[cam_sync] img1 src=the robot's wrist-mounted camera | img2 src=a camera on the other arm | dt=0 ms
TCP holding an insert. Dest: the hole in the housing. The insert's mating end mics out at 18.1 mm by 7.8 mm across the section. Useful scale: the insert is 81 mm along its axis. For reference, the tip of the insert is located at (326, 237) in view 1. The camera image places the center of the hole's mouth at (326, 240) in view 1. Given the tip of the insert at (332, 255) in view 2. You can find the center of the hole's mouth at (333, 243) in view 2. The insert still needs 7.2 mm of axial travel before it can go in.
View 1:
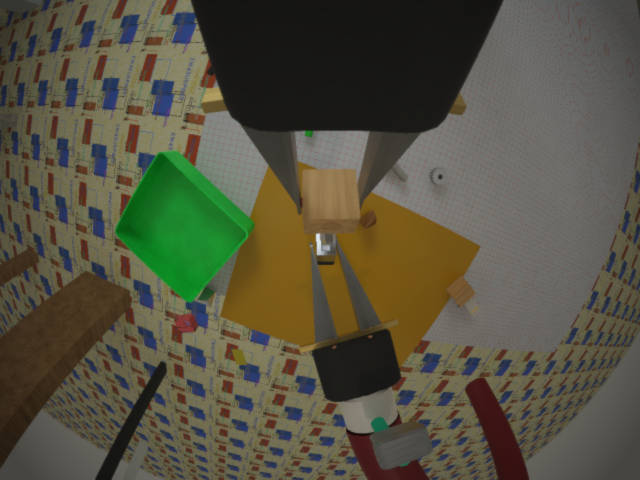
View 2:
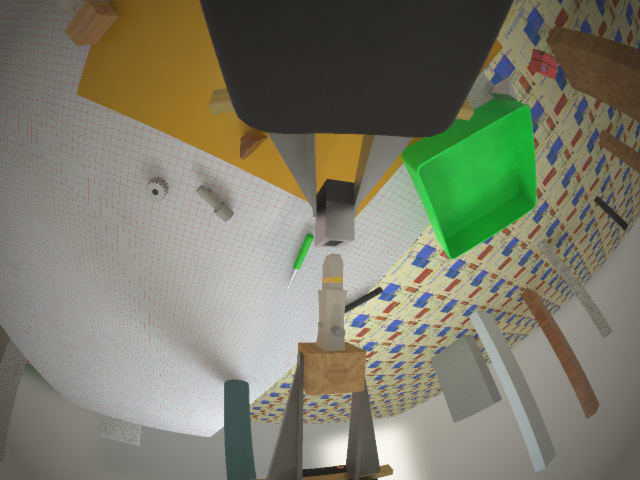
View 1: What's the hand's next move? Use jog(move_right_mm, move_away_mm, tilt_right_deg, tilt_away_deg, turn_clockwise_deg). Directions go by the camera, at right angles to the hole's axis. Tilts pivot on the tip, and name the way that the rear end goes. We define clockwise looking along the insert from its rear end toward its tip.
jog(0.0, -0.1, 0, 0, 0)
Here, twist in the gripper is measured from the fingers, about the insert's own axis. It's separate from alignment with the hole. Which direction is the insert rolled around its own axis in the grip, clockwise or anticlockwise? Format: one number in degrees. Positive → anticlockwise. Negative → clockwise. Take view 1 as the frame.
0.0
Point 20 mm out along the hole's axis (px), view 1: (326, 232)
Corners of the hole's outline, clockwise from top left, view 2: (322, 245), (330, 240), (344, 241), (335, 246)
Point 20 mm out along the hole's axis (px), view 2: (332, 276)
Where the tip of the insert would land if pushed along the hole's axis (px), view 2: (333, 243)
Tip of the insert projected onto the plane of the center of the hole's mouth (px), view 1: (326, 240)
